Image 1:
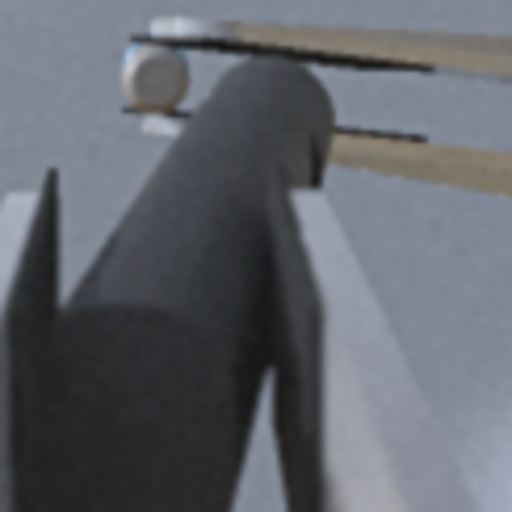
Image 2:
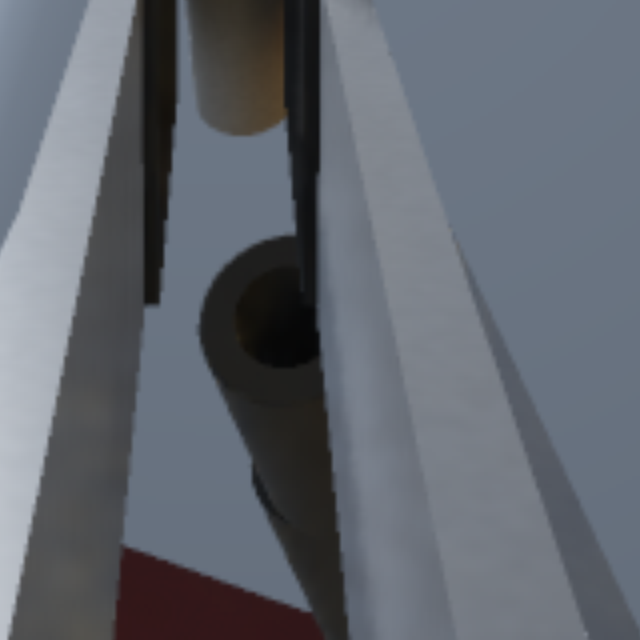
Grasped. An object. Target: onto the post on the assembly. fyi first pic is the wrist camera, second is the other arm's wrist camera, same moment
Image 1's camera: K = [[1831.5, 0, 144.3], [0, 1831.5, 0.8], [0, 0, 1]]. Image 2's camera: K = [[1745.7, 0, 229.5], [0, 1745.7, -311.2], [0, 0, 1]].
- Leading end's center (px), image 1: [270, 120]
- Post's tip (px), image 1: [155, 81]
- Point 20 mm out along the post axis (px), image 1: [155, 87]
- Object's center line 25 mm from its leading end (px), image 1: [247, 171]
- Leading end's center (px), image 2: [287, 315]
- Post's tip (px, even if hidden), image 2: [244, 107]
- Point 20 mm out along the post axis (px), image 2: [257, 267]
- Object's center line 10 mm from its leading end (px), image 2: [310, 376]
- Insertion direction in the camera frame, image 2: [-0.06, -0.82, -0.58]
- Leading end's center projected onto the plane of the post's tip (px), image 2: [282, 237]
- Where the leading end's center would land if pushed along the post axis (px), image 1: [264, 115]
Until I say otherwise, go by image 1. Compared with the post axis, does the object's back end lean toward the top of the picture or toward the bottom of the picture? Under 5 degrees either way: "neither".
Down
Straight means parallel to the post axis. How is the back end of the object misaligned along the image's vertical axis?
Tilted down
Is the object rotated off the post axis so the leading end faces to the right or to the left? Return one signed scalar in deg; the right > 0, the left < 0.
8.2
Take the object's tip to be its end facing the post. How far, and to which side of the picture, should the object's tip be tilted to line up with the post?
8.2° to the left
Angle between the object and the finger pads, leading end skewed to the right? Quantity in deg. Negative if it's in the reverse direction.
8.0
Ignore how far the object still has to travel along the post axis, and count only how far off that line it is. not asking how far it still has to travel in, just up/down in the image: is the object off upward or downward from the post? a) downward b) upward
a
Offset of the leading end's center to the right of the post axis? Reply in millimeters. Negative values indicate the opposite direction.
11.9
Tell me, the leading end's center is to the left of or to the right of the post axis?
Right
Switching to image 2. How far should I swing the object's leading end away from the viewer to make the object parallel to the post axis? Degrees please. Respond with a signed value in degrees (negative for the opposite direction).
7.1
